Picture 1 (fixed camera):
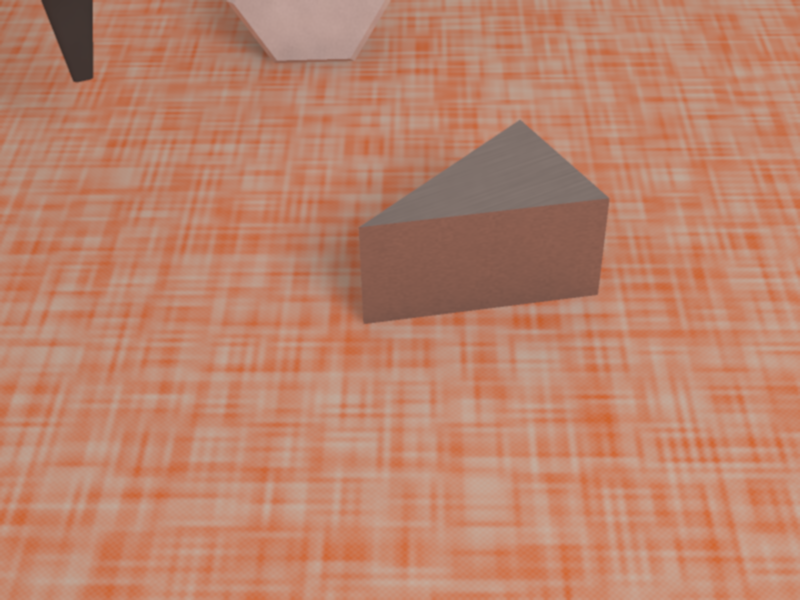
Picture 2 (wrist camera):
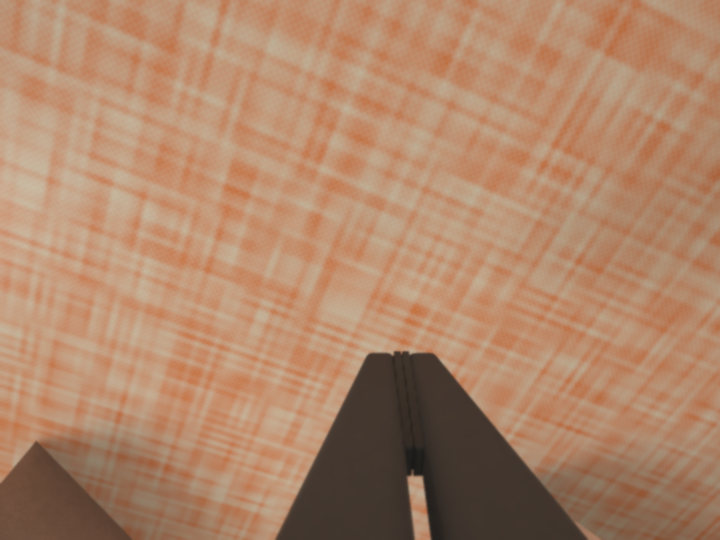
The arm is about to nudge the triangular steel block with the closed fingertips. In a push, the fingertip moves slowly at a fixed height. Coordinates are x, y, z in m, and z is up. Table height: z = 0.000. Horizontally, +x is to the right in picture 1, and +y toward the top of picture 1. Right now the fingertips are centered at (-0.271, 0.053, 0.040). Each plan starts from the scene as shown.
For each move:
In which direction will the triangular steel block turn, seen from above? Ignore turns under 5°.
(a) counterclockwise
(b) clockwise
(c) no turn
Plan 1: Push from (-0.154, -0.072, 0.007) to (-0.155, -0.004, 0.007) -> b
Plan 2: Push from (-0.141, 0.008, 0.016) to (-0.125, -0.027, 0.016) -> a
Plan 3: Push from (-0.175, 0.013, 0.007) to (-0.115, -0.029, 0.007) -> a
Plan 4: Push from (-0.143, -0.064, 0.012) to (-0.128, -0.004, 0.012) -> b
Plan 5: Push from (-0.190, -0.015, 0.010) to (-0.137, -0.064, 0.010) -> a
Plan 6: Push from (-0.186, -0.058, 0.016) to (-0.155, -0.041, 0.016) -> c
